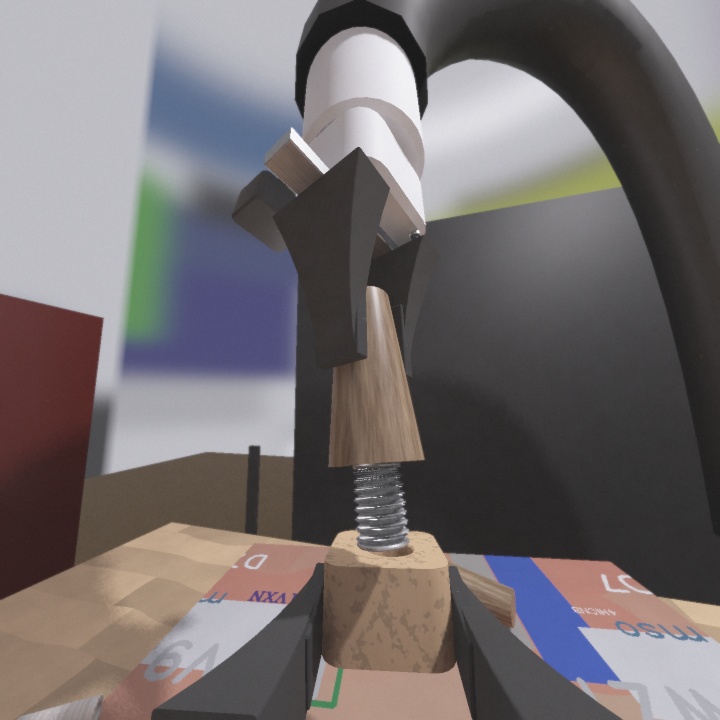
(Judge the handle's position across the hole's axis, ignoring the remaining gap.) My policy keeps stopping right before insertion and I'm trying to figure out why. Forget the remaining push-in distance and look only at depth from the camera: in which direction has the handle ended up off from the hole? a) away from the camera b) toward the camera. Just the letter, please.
b
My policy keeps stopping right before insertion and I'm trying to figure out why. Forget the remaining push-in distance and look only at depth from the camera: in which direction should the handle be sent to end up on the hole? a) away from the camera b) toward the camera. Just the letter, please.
a
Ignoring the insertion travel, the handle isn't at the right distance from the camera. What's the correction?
Move it farther from the camera.
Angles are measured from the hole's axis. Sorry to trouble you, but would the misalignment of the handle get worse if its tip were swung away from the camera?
No
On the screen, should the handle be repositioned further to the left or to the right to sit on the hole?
It should be repositioned further to the right.
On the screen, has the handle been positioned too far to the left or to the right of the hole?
It has been positioned too far to the left.
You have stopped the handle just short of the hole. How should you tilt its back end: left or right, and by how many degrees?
Right, 4°
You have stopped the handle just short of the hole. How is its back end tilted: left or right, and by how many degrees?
Left, 4°
